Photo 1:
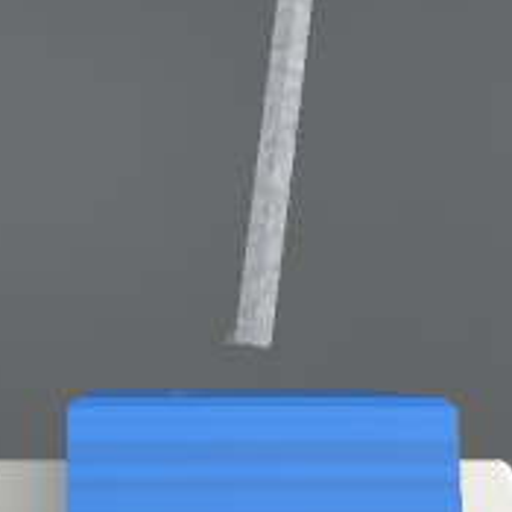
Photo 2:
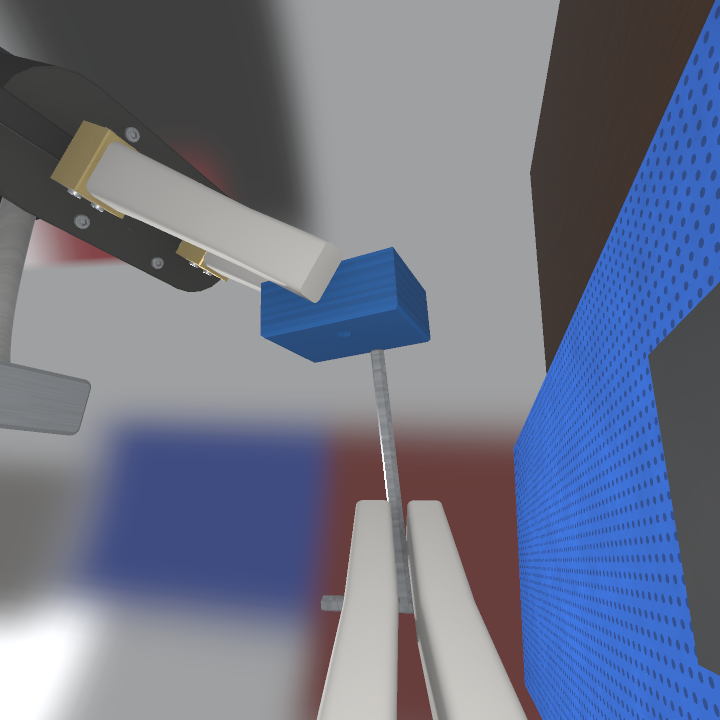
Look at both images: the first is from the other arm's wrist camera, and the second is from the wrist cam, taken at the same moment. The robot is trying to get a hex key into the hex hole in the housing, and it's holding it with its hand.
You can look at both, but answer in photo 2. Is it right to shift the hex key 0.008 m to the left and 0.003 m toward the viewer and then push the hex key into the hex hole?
Not yet. Tilt the hex key's rear end 3° to the left and 8° toward the viewer, pivoting on its tip. Turn it 3° anticlockwise, as seen from its rear end. Then make that move, and push it straight in.

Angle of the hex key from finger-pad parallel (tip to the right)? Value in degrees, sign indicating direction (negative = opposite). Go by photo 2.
-6
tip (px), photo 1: (252, 346)
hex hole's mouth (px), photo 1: (186, 391)
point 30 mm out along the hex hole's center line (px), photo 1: (184, 56)
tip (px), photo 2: (376, 350)
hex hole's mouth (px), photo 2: (344, 334)
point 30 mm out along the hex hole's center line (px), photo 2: (349, 448)
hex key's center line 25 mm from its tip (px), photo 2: (387, 444)
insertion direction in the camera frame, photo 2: [-0.05, -0.95, 0.30]
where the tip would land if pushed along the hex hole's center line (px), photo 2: (376, 336)
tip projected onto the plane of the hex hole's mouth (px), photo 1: (252, 390)
